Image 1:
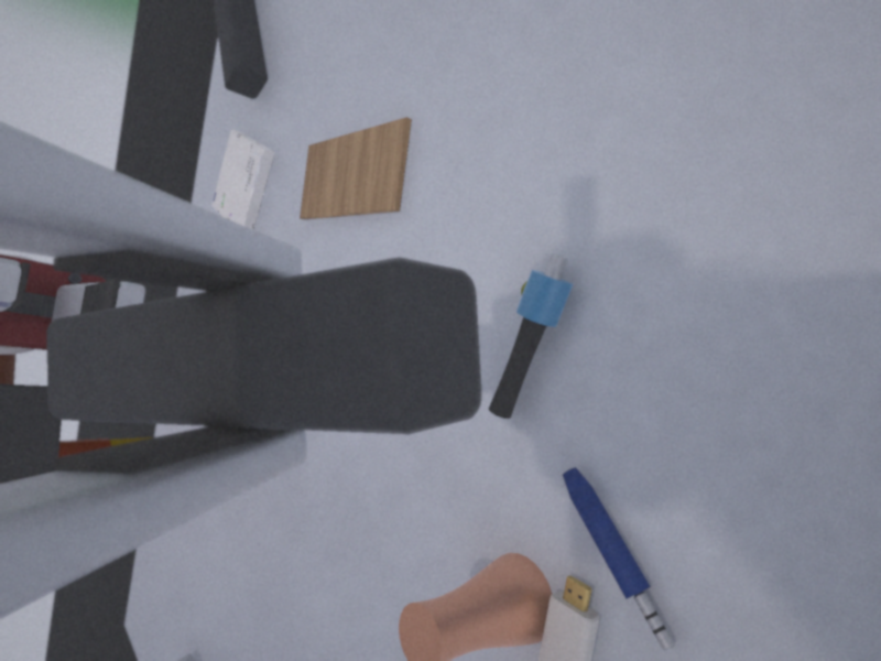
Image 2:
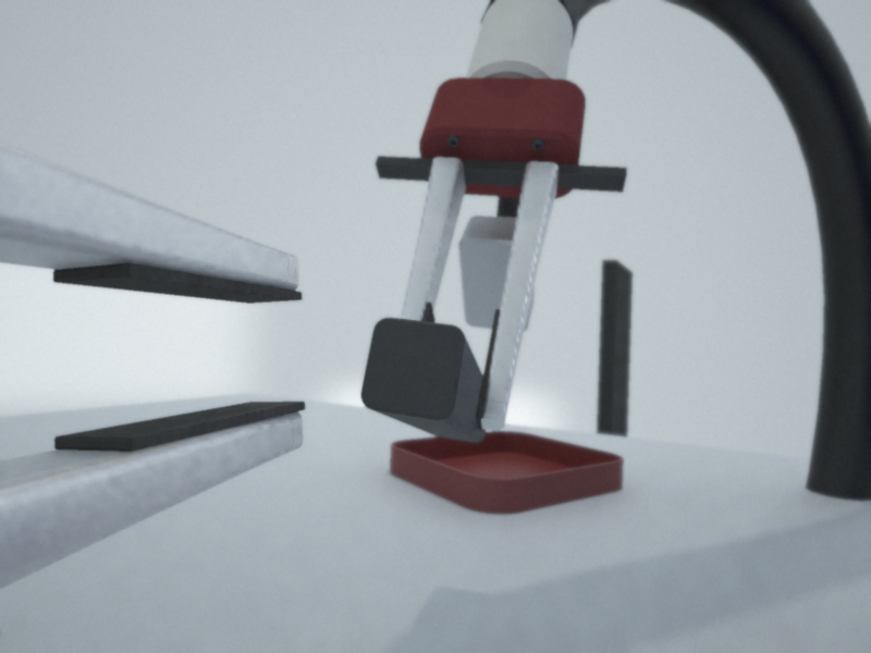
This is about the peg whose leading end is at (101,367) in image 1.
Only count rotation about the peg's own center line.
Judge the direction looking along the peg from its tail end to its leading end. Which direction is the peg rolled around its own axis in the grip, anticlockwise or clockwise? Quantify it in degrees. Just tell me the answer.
0.0°
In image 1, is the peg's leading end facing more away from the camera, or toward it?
Away
